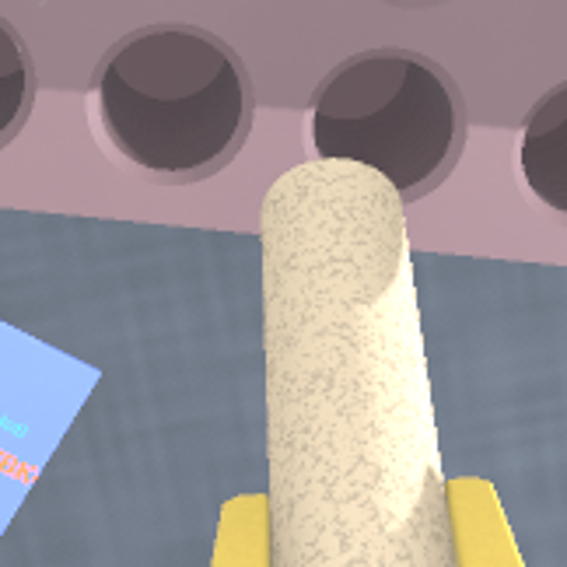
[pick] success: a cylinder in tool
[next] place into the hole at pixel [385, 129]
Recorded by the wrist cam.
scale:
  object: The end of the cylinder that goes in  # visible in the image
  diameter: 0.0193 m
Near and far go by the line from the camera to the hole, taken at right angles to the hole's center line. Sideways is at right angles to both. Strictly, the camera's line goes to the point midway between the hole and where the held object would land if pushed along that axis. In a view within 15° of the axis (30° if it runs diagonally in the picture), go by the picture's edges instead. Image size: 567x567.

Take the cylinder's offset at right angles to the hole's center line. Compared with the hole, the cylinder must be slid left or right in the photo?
Right
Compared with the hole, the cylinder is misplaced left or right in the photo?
Left
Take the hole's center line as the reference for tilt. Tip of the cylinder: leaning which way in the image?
Right
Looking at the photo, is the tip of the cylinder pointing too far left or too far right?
It's pointing too far right.
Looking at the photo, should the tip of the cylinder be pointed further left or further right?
It should be pointed further left.
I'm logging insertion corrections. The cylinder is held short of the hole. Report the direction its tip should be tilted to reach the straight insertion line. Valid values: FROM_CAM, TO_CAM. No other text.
FROM_CAM
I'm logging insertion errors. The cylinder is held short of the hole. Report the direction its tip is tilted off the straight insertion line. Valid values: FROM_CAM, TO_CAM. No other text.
TO_CAM
